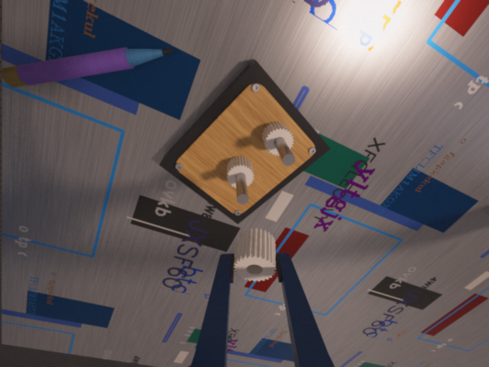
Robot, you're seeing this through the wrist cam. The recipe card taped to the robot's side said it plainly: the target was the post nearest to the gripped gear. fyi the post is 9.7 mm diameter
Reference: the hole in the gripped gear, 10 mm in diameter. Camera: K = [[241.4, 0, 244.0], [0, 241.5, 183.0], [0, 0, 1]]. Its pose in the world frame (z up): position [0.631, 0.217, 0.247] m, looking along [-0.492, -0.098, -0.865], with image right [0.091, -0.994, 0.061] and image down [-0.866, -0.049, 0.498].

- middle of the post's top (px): (242, 199)
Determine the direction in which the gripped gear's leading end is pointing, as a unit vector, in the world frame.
[0.14, -0.12, -0.98]
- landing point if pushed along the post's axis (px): (250, 204)
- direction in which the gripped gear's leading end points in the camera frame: [0.07, -0.60, 0.80]
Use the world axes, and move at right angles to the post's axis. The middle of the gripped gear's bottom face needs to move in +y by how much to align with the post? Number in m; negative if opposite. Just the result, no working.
0.007
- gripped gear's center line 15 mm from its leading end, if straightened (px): (258, 258)
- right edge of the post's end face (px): (248, 198)
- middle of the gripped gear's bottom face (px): (255, 241)
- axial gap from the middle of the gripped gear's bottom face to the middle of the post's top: 0.043 m
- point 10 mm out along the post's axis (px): (243, 206)
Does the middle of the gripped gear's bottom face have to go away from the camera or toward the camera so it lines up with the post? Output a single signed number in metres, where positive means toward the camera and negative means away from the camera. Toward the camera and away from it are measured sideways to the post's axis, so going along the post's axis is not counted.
0.006
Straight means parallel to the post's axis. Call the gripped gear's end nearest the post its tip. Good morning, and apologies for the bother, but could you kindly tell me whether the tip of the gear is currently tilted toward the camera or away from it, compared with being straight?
Toward
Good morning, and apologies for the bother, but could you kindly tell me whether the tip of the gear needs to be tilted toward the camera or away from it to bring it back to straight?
Away
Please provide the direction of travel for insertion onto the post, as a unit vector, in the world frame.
[0.00, 0.00, -1.00]
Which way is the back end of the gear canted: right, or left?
It's canted left.
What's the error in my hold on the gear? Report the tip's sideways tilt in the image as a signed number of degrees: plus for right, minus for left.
8°
